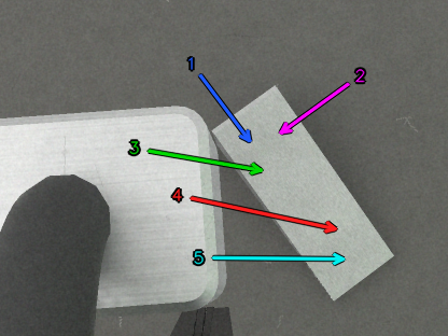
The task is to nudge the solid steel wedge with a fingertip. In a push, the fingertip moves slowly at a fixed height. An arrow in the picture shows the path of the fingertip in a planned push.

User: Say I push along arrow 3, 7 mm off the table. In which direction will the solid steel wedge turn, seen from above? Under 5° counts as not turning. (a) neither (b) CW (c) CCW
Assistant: b
